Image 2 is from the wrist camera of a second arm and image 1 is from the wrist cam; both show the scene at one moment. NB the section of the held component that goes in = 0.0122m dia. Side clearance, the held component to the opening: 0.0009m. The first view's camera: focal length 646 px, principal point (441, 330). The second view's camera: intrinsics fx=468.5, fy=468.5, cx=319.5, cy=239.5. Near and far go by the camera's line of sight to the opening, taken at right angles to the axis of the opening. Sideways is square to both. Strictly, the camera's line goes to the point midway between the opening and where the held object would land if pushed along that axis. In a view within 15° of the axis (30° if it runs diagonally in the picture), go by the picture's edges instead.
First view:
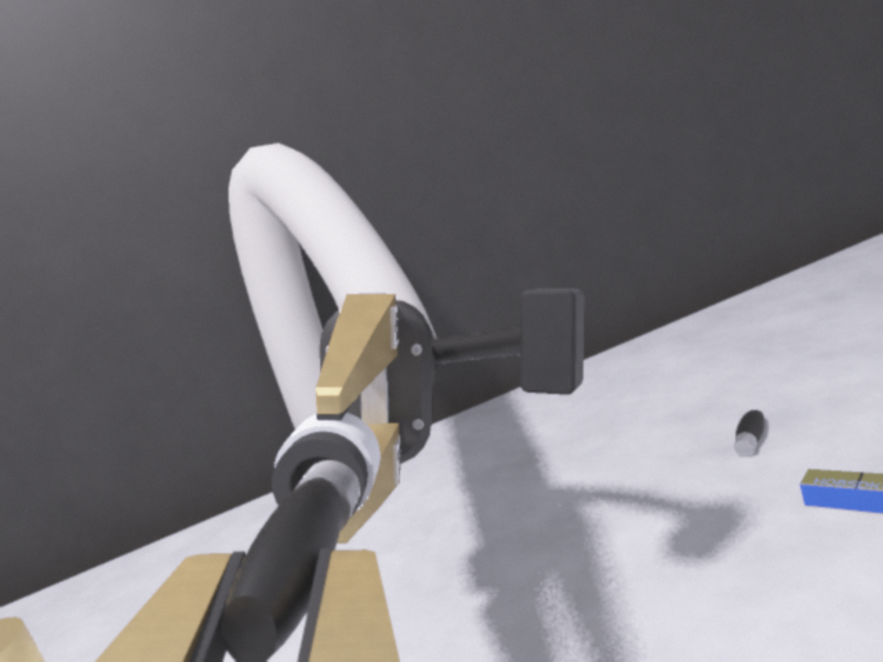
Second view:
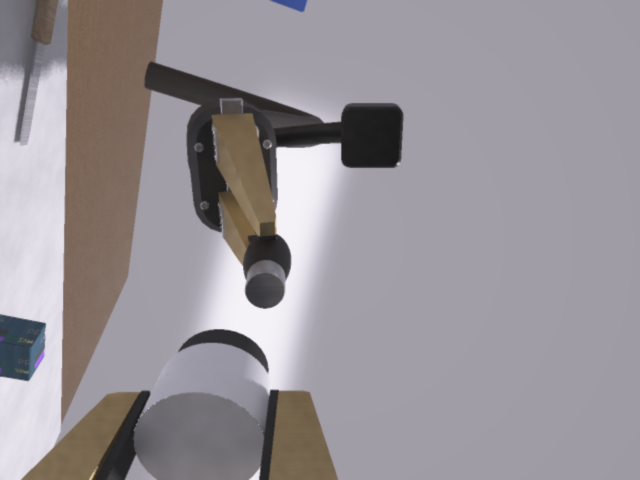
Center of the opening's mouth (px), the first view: (318, 484)
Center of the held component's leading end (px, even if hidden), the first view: (331, 487)
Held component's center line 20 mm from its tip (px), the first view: (306, 531)
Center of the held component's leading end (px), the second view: (265, 291)
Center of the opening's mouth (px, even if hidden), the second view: (222, 369)
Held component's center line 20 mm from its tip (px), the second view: (267, 267)
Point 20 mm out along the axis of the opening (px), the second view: (234, 326)
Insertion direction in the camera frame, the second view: [0.02, 0.36, -0.93]
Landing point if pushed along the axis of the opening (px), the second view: (255, 340)
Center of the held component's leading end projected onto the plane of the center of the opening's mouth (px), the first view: (349, 450)

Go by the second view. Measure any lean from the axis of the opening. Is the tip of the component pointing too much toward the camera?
Yes

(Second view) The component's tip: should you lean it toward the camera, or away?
away

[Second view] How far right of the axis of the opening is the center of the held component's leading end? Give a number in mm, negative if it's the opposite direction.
6.3

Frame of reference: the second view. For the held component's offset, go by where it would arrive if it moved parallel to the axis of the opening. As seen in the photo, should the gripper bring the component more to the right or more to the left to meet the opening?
It should bring it more to the left.

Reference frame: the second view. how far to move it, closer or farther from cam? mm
farther, 10.3 mm

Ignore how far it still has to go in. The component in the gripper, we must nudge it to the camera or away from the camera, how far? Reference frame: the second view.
Away from the camera, 10.3 mm.

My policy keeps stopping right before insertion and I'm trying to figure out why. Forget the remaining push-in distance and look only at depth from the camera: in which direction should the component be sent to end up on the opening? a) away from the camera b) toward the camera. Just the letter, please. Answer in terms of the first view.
a
